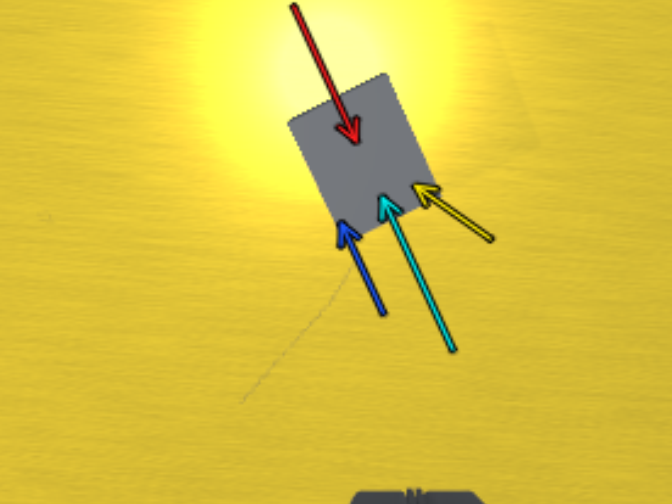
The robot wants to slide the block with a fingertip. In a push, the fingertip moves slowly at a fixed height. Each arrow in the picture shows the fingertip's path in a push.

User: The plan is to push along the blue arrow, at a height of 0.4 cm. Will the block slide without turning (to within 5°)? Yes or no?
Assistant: No
